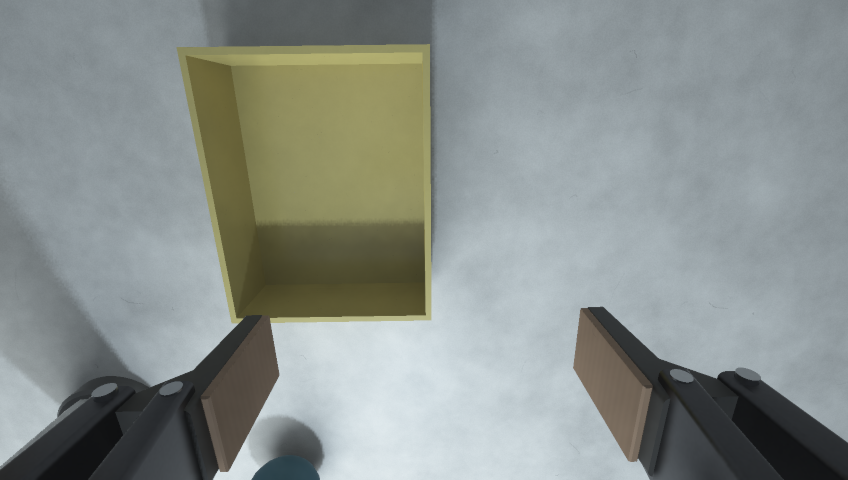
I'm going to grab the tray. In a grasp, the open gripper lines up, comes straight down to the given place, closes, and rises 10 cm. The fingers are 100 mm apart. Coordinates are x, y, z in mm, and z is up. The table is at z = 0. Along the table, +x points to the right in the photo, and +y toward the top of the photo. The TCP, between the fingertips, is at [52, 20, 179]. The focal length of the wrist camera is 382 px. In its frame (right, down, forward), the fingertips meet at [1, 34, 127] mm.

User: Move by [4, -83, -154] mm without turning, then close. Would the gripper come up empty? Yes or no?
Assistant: Yes
